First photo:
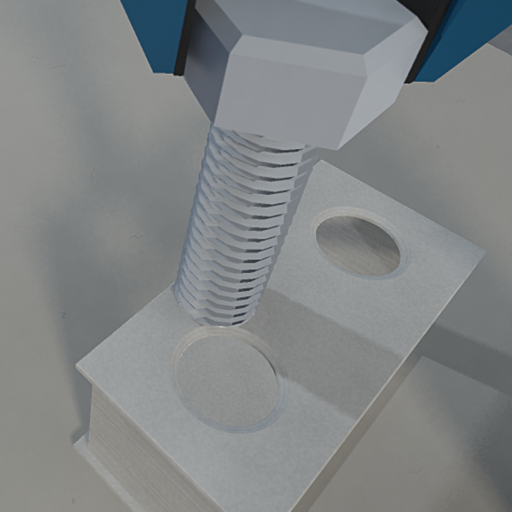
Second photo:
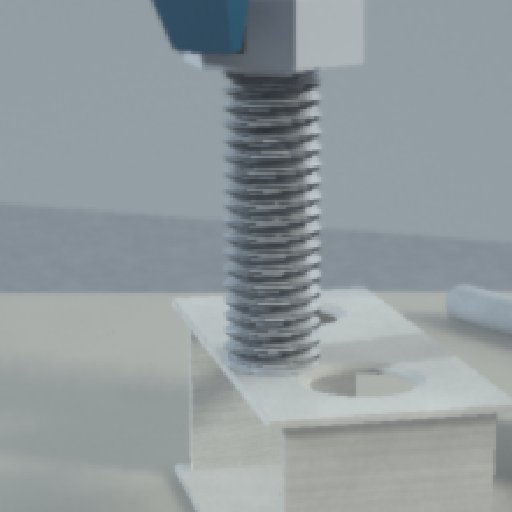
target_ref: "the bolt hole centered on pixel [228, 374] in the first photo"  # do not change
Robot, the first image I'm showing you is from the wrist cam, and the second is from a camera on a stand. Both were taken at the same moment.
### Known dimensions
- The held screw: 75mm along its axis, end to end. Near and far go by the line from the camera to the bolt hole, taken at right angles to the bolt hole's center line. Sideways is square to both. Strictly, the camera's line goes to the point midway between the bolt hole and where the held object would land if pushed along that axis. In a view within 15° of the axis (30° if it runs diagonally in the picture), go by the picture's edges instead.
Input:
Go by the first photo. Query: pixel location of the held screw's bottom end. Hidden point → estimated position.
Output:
(215, 294)
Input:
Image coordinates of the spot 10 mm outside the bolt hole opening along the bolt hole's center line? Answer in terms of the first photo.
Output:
(238, 350)
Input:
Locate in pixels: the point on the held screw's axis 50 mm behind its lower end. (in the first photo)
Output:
(265, 129)
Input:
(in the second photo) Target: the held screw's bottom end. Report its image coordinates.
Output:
(272, 363)
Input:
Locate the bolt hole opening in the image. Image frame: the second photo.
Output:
(361, 378)
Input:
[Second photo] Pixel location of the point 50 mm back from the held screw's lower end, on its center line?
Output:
(272, 115)
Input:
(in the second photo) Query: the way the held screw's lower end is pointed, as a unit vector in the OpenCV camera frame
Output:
[0.01, 0.95, 0.30]
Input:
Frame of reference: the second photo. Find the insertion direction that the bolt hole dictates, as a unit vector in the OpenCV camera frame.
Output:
[0.01, 0.95, 0.30]
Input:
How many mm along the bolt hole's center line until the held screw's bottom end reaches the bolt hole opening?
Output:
0.1 mm
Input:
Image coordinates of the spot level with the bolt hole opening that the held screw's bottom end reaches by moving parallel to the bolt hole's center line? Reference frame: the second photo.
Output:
(272, 364)
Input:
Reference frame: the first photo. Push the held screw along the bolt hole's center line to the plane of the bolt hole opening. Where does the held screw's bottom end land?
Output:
(215, 295)
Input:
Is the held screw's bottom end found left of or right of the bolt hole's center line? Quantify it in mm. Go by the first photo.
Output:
left, 8.2 mm
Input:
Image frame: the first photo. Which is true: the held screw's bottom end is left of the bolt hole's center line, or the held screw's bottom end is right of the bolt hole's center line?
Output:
left
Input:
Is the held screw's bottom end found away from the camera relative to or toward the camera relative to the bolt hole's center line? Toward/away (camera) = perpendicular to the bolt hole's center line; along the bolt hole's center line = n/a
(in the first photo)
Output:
away
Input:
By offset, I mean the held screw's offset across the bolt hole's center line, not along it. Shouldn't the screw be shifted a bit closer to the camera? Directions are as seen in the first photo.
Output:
Yes
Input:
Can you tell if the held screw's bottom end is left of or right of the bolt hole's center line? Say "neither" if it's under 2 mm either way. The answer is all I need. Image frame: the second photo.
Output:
left
